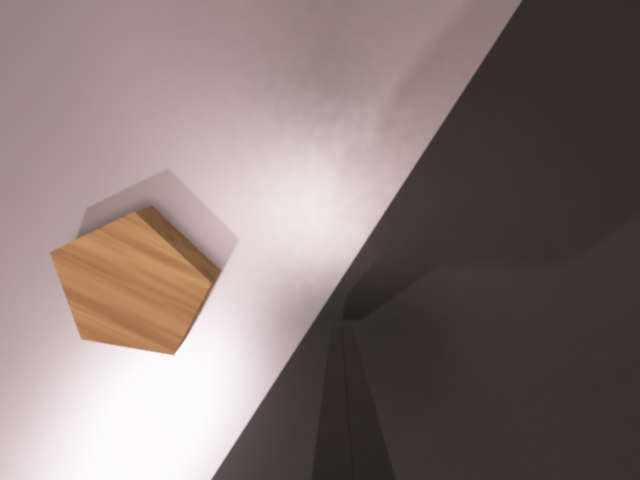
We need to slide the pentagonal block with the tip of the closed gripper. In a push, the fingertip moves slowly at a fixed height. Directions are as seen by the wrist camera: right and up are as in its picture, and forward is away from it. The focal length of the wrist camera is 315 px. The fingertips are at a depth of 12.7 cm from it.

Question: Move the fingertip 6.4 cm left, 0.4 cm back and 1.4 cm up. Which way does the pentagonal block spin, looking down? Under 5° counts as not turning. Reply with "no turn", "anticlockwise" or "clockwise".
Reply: no turn

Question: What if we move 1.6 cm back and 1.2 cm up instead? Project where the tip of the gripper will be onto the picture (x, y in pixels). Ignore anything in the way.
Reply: (344, 311)
